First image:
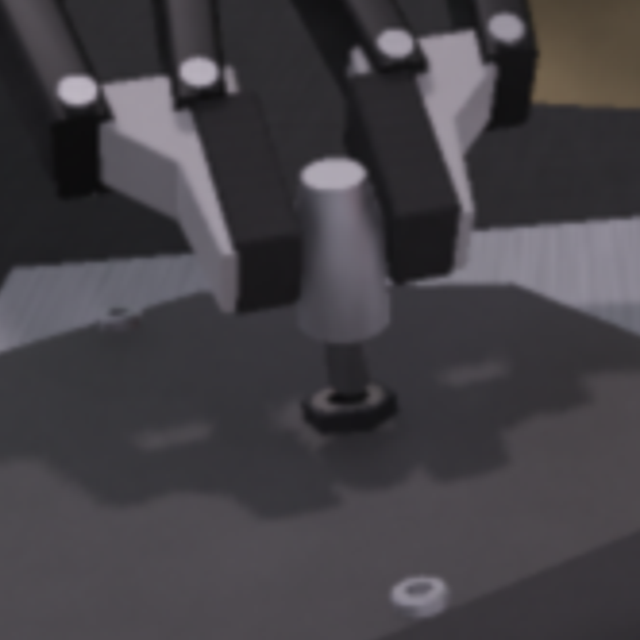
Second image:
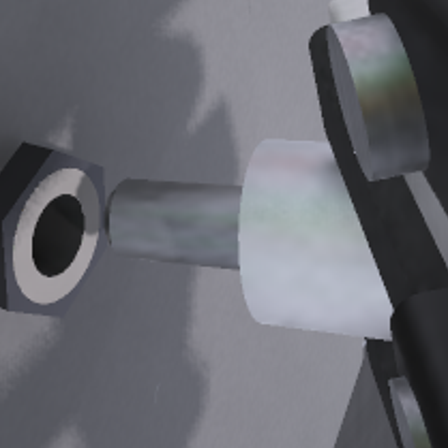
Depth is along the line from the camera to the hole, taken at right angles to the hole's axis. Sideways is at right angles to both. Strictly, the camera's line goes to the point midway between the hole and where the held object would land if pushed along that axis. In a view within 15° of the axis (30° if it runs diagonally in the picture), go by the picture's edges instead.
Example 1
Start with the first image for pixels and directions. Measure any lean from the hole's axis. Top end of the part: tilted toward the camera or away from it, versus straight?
Toward

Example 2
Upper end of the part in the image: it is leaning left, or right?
right

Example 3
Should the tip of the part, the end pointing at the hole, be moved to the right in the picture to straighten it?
Yes

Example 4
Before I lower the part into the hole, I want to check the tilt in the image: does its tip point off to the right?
No

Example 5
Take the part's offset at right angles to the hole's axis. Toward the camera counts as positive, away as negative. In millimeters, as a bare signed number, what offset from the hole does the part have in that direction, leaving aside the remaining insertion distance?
3.3

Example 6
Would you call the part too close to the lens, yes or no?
Yes
